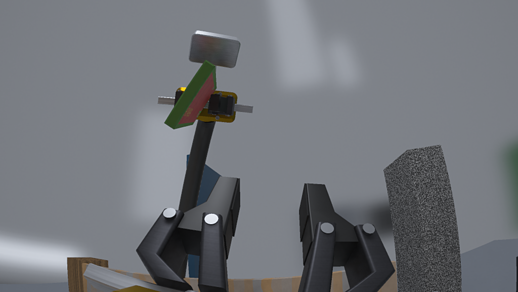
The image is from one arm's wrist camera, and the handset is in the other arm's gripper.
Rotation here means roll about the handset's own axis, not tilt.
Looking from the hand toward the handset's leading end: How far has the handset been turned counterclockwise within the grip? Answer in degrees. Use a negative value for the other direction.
27.2
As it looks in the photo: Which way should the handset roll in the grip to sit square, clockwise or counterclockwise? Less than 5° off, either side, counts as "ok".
Counterclockwise
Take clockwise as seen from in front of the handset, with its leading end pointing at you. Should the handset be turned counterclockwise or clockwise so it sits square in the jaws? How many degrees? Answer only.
27.2° counterclockwise
